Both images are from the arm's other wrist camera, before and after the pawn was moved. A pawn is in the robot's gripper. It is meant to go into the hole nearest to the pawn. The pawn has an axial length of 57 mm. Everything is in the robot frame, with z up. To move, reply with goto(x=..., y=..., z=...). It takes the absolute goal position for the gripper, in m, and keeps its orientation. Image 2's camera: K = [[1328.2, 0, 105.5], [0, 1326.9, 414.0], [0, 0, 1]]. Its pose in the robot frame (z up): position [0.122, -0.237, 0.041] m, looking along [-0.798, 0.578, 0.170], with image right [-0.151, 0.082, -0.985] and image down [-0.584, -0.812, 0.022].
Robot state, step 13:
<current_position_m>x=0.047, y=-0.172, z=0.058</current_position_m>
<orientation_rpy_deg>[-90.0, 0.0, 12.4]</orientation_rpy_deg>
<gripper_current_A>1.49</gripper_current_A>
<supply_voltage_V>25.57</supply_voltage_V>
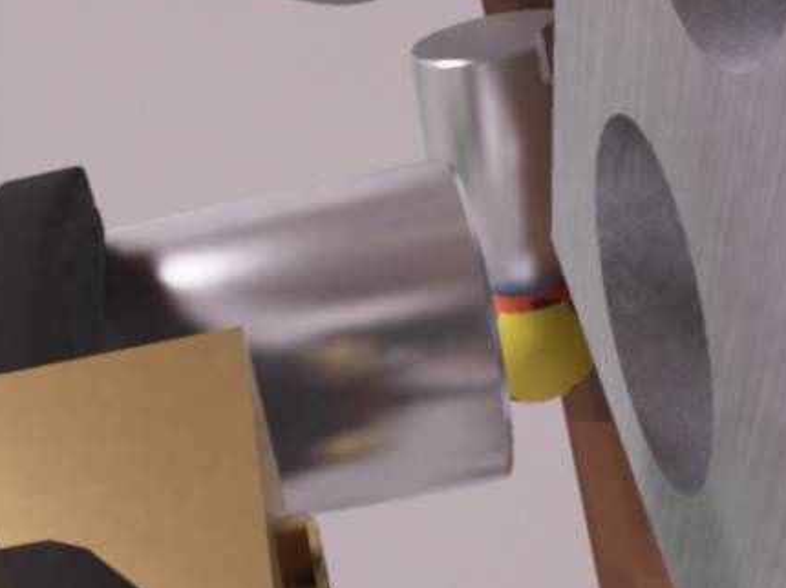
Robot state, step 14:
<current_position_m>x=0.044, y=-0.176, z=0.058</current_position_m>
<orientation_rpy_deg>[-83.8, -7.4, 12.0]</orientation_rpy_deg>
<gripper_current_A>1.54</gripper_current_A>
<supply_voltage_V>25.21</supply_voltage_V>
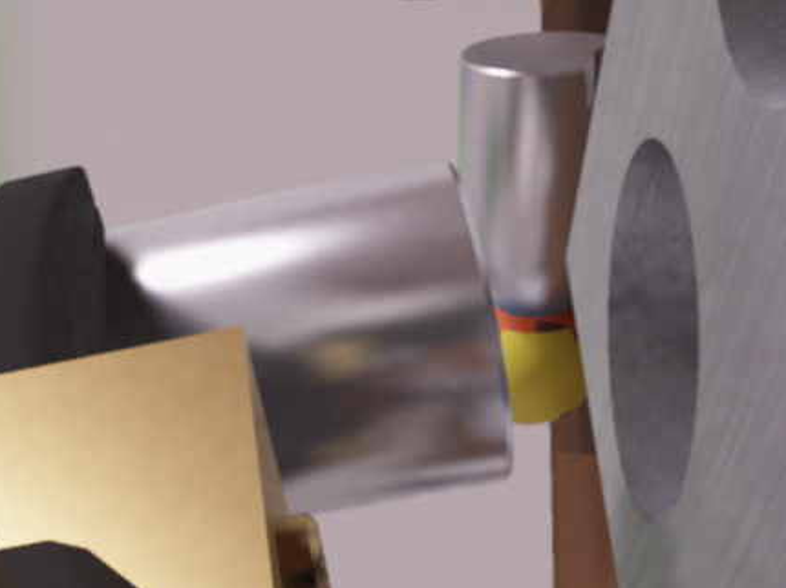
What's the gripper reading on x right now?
0.044
